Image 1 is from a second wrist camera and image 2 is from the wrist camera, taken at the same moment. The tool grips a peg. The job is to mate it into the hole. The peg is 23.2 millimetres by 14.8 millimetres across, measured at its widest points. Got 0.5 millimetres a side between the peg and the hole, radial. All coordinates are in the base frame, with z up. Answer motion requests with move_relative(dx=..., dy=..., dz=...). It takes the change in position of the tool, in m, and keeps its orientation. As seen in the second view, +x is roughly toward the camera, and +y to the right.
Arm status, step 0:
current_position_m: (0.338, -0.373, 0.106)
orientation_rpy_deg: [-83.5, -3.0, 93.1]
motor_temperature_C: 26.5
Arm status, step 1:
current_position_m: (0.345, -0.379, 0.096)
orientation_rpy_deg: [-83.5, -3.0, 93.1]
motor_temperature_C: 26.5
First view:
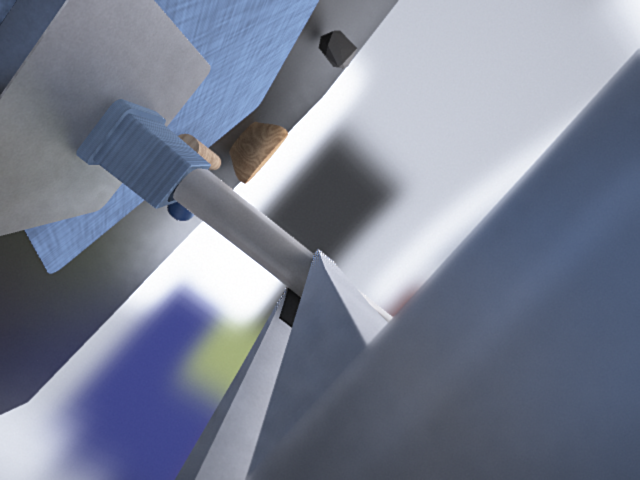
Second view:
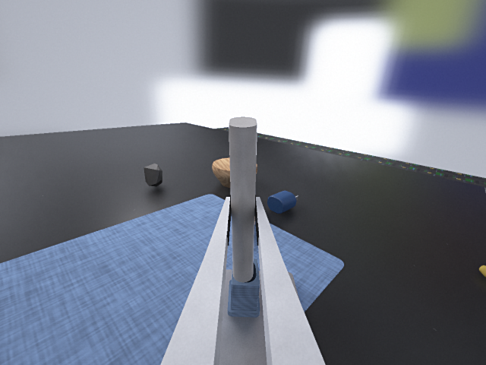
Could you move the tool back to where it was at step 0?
move_relative(dx=-0.007, dy=0.006, dz=0.010)
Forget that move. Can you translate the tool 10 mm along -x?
move_relative(dx=-0.010, dy=0.000, dz=0.000)
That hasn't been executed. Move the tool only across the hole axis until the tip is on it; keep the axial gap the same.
move_relative(dx=-0.001, dy=0.002, dz=0.000)
